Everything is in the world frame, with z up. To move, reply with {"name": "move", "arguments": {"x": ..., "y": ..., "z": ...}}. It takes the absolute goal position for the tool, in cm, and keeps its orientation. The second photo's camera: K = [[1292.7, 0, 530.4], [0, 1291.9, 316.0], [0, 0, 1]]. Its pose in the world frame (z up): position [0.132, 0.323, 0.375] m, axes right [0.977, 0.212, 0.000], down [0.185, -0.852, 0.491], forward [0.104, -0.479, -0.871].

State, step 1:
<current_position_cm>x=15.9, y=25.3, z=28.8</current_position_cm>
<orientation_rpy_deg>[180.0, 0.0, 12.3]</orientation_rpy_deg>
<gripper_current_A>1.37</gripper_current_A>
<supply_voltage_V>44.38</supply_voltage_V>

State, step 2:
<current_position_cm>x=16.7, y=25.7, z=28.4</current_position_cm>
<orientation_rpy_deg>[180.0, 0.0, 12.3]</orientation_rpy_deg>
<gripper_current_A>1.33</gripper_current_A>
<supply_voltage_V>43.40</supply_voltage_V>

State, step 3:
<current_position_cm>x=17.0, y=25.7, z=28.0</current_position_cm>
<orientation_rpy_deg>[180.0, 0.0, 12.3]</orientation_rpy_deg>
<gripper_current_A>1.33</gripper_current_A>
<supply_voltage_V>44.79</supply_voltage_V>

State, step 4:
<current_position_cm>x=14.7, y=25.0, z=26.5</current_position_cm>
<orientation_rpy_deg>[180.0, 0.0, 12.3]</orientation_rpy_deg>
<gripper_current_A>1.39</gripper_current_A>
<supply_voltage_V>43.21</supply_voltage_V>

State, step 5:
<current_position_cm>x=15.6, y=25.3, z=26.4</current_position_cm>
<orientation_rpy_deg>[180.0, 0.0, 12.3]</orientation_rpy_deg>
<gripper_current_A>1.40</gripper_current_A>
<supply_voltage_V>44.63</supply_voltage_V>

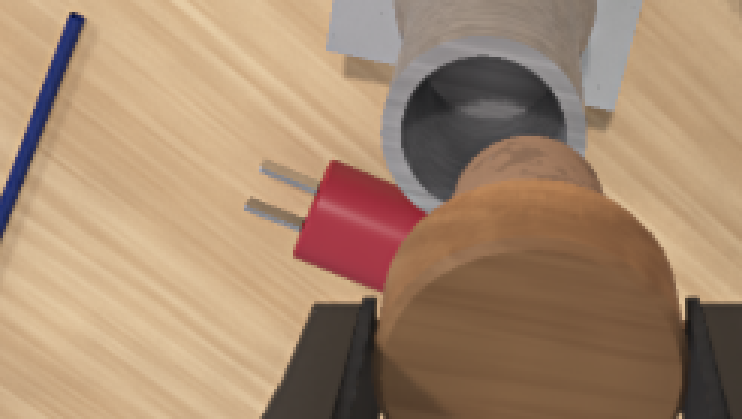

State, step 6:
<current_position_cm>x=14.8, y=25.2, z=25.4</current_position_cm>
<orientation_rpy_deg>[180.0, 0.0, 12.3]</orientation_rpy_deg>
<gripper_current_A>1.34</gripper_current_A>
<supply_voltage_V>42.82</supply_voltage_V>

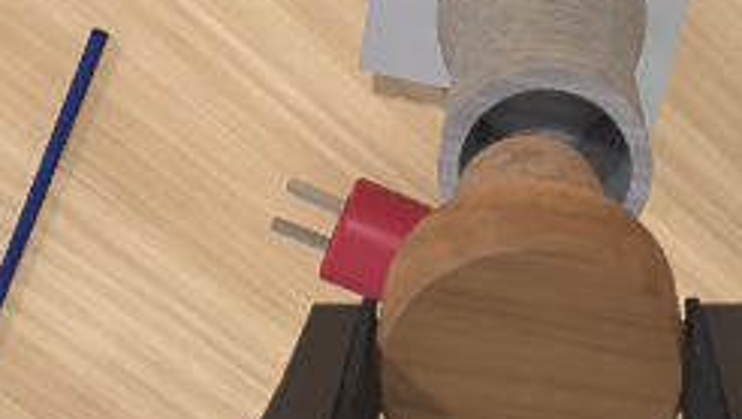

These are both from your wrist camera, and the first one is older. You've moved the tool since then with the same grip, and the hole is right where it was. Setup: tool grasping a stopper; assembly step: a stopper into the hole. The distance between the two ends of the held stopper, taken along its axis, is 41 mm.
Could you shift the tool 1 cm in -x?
{"name": "move", "arguments": {"x": 13.8, "y": 25.2, "z": 25.4}}
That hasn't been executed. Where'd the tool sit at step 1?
x=15.9, y=25.3, z=28.8
